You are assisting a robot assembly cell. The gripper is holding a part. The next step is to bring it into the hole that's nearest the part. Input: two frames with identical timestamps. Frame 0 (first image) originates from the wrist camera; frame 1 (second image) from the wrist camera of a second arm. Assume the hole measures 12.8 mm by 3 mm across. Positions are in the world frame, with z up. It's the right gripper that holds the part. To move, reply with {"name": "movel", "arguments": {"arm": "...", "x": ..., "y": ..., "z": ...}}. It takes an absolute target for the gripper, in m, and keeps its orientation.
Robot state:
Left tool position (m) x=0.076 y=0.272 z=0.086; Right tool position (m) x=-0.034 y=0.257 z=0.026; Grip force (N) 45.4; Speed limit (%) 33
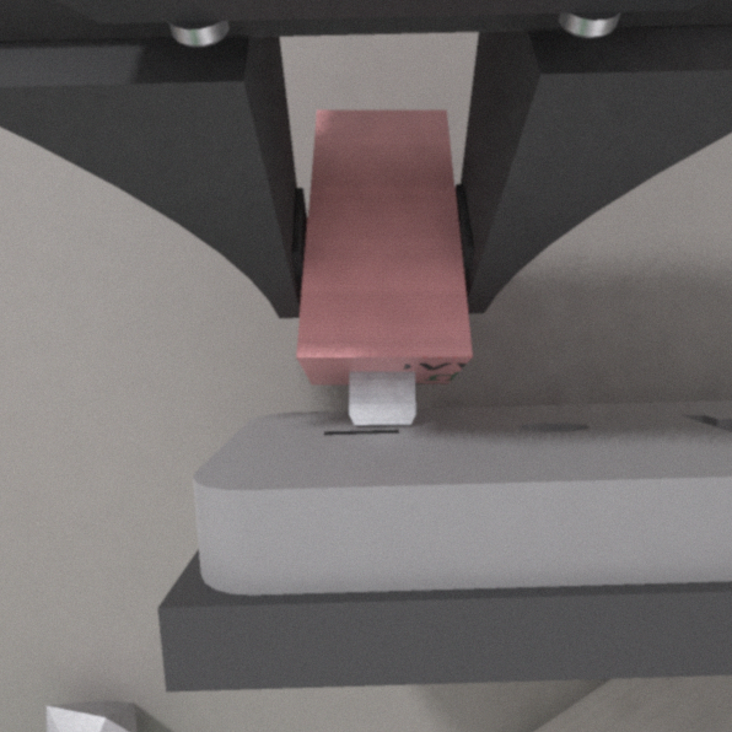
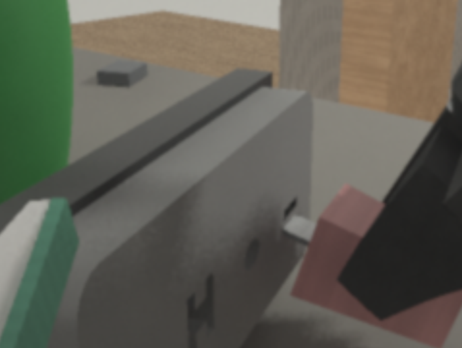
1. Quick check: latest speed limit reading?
33%
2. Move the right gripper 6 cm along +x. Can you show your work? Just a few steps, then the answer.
Now at x=-0.034 y=0.257 z=0.026
Move by x=0.060 y=0.000 z=0.000
x: -0.034 + 0.060 = 0.026
y: 0.257 + 0.000 = 0.257
z: 0.026 + 0.000 = 0.026
Final answer: {"name": "movel", "arguments": {"arm": "right", "x": 0.026, "y": 0.257, "z": 0.026}}
